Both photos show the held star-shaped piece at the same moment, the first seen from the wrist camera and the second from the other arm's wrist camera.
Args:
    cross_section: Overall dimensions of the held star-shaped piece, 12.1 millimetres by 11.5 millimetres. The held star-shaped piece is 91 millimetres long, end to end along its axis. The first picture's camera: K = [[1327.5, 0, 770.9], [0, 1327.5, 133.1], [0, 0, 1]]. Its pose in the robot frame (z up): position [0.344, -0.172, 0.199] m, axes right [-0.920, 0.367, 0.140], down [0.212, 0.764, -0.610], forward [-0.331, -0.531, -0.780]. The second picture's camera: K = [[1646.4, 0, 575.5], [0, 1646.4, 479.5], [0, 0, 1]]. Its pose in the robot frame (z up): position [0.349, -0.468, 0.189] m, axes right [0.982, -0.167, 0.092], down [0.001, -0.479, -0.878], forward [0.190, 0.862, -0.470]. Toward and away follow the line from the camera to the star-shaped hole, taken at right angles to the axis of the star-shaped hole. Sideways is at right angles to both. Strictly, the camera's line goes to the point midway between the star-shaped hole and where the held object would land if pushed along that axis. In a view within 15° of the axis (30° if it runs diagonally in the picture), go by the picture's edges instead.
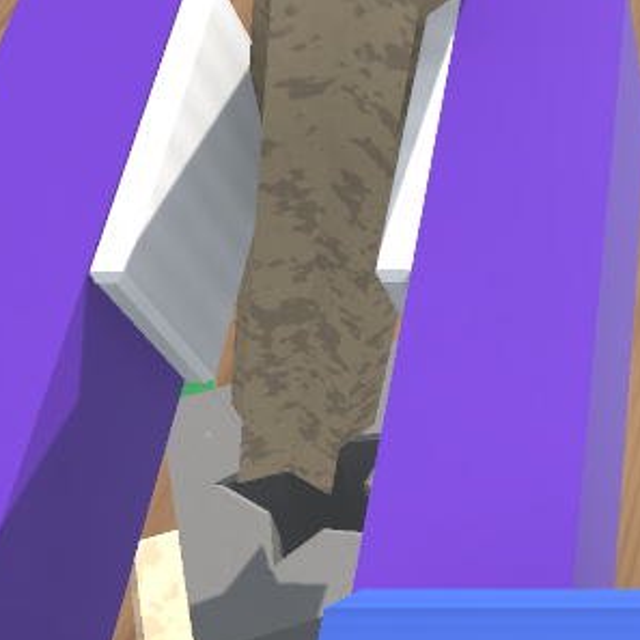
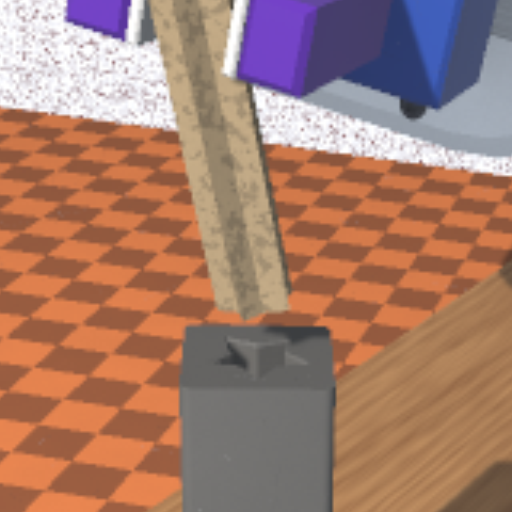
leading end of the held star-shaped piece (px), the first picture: (298, 434)
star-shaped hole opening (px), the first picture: (313, 483)
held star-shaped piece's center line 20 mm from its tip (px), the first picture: (315, 309)
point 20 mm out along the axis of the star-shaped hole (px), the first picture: (281, 381)
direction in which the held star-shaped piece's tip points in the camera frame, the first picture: [-0.32, 0.63, 0.71]
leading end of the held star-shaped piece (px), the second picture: (258, 305)
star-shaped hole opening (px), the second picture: (258, 355)
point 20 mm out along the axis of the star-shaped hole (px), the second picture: (258, 235)
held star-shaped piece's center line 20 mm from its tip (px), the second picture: (232, 181)
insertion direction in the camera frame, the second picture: [-0.09, 0.88, 0.47]
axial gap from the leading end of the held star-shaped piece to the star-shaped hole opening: 9 mm
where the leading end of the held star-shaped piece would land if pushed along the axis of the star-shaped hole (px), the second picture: (258, 357)
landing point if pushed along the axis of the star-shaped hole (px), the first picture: (311, 476)
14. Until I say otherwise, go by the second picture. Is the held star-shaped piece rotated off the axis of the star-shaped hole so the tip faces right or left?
right
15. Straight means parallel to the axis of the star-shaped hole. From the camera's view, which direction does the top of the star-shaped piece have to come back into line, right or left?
Right
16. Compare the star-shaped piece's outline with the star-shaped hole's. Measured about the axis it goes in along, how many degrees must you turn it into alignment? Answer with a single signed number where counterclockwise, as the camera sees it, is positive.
+22 degrees
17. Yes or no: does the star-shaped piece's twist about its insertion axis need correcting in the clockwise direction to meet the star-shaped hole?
No
